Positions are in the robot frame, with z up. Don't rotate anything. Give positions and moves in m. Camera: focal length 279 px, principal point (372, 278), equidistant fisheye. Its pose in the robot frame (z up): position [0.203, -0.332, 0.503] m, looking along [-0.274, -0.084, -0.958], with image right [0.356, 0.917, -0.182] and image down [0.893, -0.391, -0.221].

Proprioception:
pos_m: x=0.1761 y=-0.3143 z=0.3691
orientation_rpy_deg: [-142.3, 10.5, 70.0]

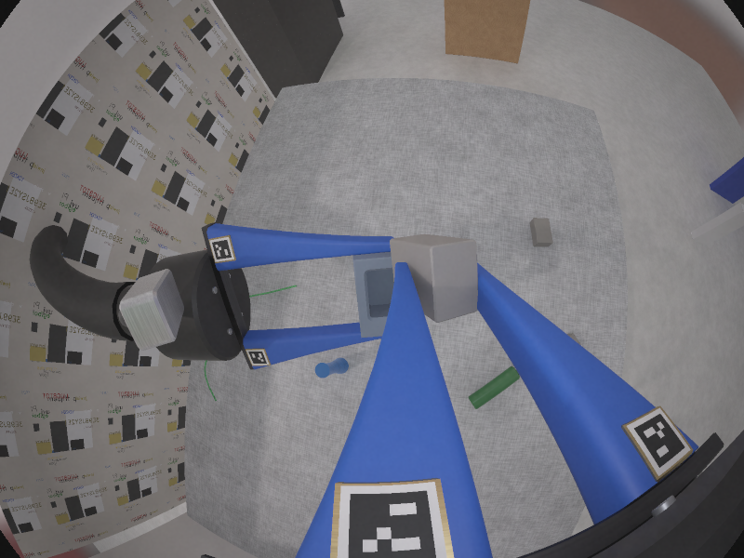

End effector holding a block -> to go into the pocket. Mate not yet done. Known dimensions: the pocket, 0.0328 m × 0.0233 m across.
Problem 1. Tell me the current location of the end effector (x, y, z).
x=0.1761 y=-0.3143 z=0.3691
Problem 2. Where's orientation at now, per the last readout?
[-142.3, 10.5, 70.0]
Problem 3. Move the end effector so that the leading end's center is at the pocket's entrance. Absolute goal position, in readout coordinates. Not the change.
x=0.1832 y=-0.3340 z=0.3515
